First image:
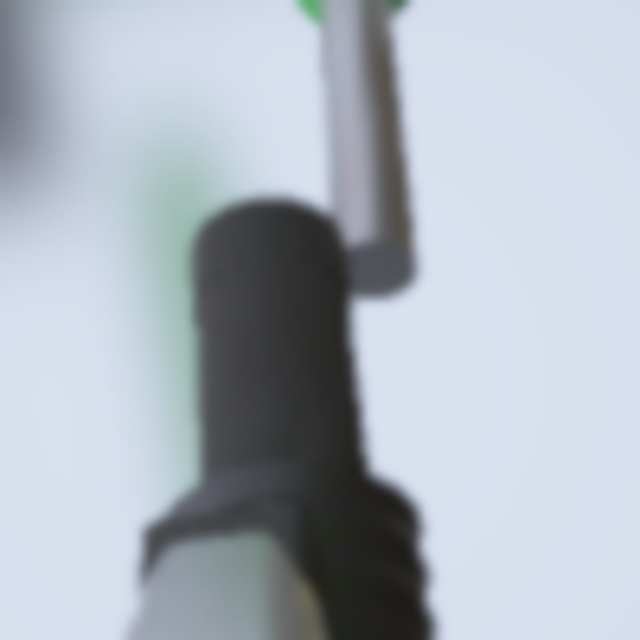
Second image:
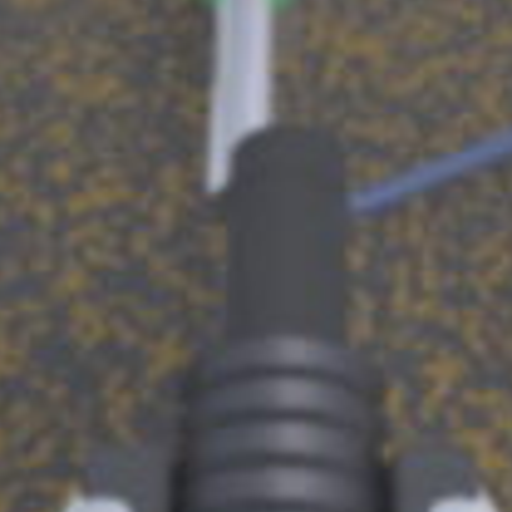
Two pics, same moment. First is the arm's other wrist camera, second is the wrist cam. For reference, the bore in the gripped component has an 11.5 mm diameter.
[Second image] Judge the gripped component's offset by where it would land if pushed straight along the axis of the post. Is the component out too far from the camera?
No
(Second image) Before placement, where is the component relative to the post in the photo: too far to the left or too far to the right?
It's too far to the right.
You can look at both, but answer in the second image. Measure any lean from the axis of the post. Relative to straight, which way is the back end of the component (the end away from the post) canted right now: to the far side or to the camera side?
Far side
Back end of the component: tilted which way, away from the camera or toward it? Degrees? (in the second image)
Away from the camera, 3°
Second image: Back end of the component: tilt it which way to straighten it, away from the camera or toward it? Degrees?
Toward the camera, 3°
